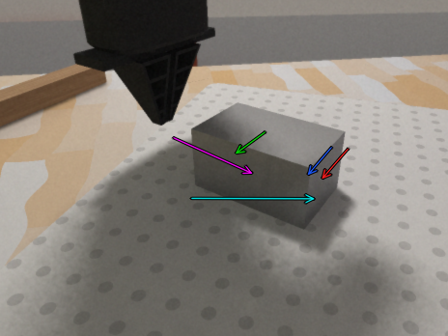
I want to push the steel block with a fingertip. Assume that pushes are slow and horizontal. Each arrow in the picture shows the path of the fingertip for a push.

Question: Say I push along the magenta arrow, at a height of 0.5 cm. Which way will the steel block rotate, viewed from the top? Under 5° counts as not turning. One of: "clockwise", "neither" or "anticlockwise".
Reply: neither
